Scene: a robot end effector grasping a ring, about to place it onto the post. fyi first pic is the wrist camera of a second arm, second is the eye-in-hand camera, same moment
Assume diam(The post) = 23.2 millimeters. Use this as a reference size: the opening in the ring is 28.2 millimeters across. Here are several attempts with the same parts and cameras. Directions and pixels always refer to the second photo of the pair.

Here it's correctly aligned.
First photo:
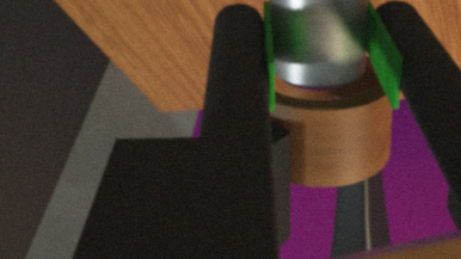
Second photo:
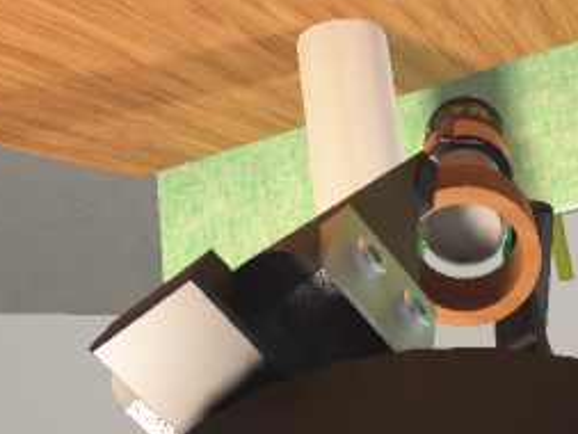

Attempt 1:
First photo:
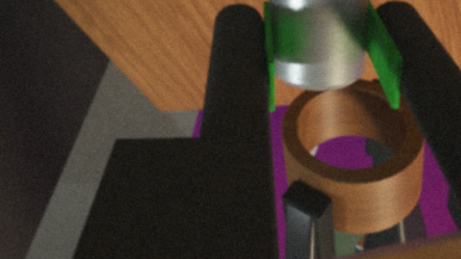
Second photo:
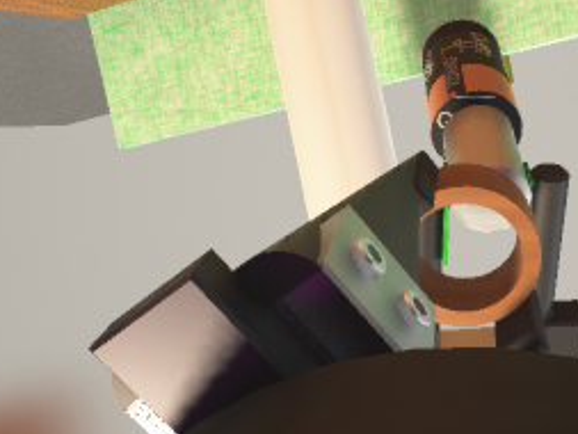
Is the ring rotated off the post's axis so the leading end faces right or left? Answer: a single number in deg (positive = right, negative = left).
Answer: 3

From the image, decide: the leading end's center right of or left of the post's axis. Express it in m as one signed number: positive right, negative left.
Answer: -0.0086

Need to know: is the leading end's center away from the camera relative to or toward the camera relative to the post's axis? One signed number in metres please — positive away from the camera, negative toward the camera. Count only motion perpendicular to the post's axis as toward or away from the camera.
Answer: -0.0056

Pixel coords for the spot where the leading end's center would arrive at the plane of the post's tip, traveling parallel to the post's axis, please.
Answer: (459, 193)

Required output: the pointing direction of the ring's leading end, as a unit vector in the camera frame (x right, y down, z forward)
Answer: [0.00, -0.32, 0.95]

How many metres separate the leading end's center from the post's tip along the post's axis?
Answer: 0.0164 m

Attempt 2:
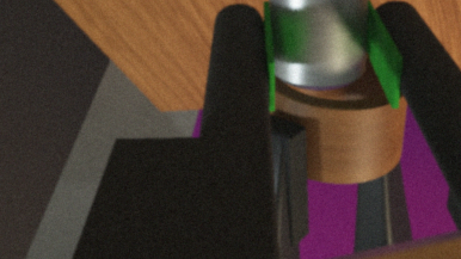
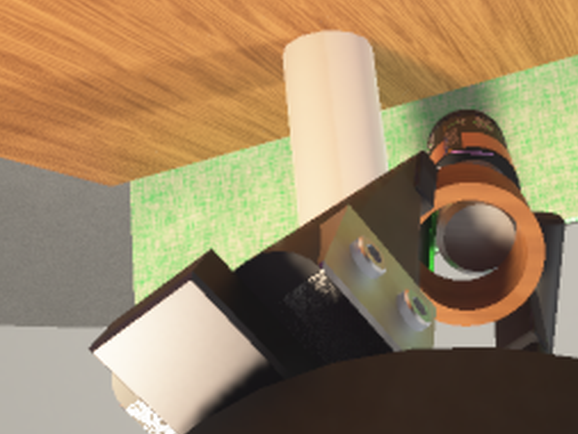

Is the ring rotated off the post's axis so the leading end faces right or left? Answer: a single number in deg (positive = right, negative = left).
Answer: -3

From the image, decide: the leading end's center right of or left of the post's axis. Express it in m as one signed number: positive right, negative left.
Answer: -0.0040

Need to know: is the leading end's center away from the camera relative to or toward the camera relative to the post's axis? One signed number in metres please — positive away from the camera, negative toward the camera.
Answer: -0.0033

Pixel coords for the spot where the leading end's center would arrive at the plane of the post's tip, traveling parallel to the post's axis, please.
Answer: (463, 229)

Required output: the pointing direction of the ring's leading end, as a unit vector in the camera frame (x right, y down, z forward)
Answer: [-0.08, -0.27, 0.96]

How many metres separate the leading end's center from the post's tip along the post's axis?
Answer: 0.0010 m

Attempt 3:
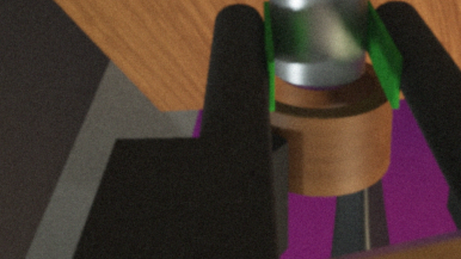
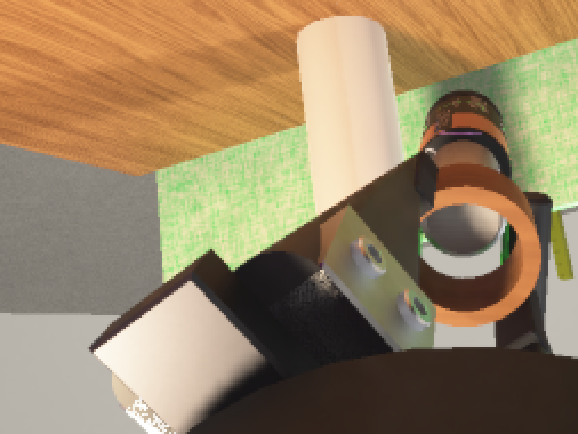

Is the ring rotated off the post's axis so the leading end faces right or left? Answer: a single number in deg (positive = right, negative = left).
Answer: 0

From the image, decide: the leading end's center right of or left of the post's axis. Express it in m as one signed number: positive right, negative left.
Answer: 0.0005

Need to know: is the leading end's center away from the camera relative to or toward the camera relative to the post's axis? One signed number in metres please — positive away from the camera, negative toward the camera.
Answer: 0.0023

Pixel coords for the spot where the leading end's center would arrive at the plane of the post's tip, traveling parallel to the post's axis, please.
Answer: (464, 228)

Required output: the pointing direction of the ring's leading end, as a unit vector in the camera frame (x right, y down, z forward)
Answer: [0.00, -0.32, 0.95]

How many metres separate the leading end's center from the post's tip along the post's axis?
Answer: 0.0009 m

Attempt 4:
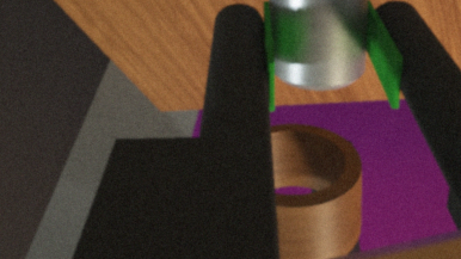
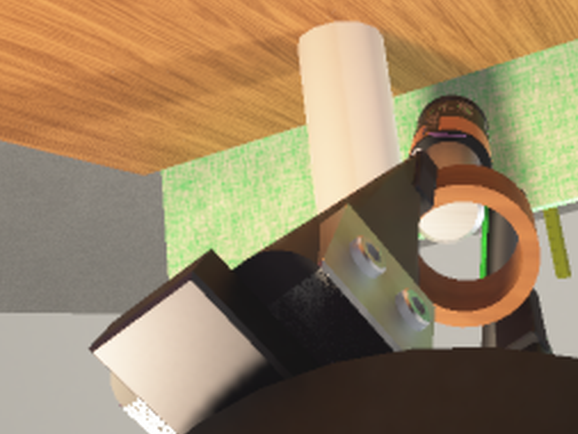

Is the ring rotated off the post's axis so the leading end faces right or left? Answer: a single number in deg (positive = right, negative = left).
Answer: 2

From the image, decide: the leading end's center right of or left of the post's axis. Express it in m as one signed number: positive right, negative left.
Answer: 0.0057

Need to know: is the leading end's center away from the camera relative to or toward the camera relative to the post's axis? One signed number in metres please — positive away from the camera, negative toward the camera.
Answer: -0.0047

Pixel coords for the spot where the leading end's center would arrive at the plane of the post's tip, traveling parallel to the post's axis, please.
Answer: (465, 197)

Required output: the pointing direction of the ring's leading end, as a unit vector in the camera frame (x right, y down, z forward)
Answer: [0.02, -0.29, 0.96]

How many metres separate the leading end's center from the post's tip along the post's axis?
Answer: 0.0270 m
